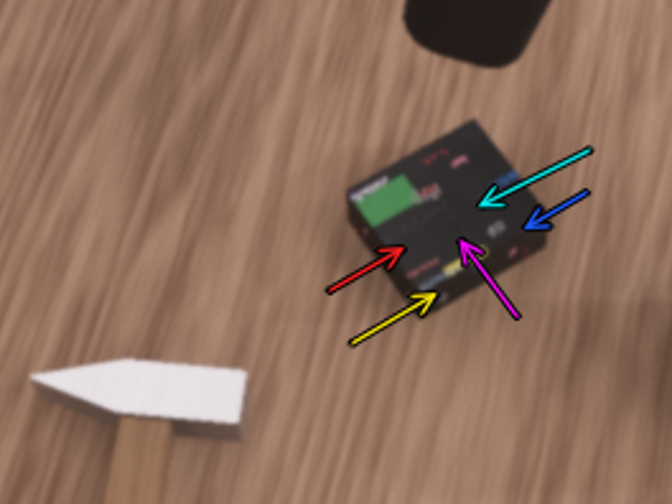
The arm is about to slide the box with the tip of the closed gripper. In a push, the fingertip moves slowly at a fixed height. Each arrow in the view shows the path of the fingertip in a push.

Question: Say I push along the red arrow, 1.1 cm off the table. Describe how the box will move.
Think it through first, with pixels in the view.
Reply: The push goes from [329, 290] to [401, 249].
In the view, it goes mostly right.
The center of mass is at [447, 218].
The push's line passes through the center of mass.
Pushing right, through the center of mass, slides it with almost no turn.
Answer: It slides along with almost no turn.
